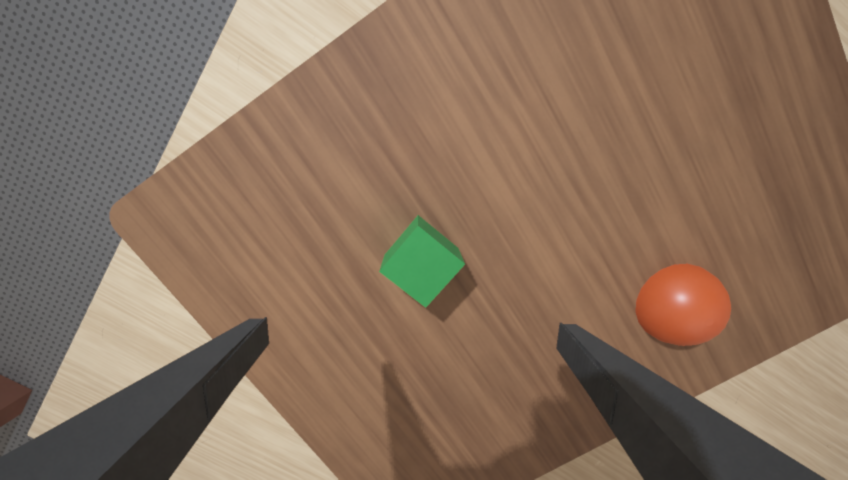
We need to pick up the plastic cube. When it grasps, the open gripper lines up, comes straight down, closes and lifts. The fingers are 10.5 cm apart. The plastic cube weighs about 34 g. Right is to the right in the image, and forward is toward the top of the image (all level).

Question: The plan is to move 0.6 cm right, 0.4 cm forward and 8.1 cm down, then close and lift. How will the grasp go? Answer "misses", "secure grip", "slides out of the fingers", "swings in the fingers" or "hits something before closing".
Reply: secure grip

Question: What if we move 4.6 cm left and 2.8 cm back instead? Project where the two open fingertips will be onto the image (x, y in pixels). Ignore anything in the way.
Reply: (154, 397) and (432, 401)

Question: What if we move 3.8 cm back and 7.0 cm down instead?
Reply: (325, 330) and (505, 333)

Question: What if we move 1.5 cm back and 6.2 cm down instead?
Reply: (318, 298) and (511, 301)

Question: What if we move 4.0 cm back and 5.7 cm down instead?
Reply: (318, 345) and (510, 348)

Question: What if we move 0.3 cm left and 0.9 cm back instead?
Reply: (263, 353) and (547, 358)

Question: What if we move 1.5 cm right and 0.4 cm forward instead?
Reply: (309, 319) and (599, 324)

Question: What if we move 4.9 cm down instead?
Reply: (309, 281) and (520, 285)

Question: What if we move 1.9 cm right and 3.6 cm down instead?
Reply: (342, 291) and (568, 295)
